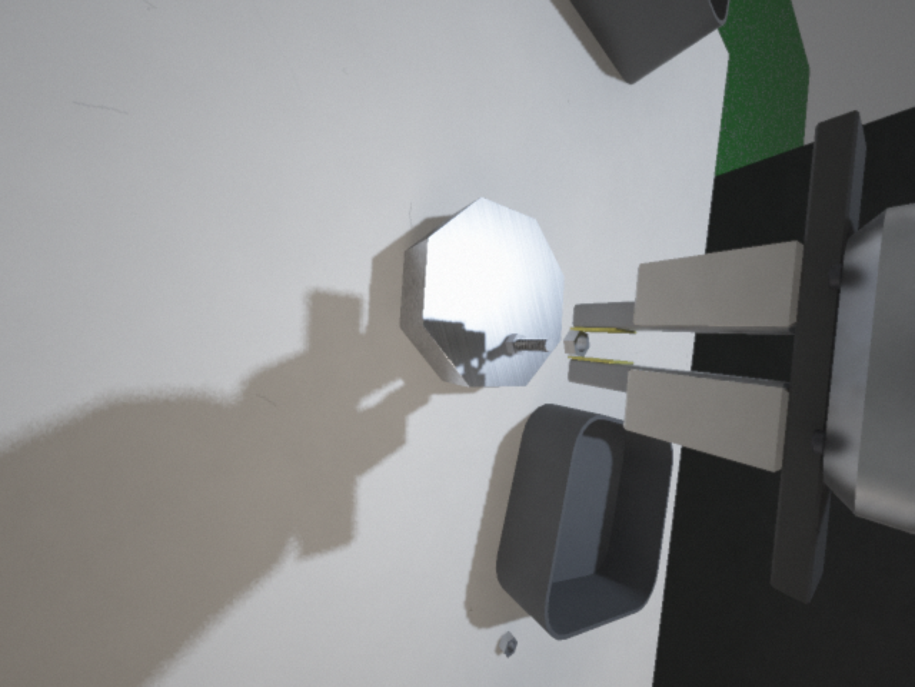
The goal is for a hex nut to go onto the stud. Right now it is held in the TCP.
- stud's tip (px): x=549, y=345
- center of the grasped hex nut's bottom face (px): x=570, y=343
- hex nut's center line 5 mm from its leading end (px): x=581, y=343
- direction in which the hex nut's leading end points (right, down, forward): [-0.56, -0.06, 0.82]
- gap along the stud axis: 11.2 mm
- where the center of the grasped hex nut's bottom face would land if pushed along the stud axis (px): x=548, y=342
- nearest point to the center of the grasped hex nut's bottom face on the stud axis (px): x=571, y=345
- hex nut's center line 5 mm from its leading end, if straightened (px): x=581, y=343

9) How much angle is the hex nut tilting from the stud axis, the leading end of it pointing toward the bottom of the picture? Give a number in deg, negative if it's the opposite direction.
-3
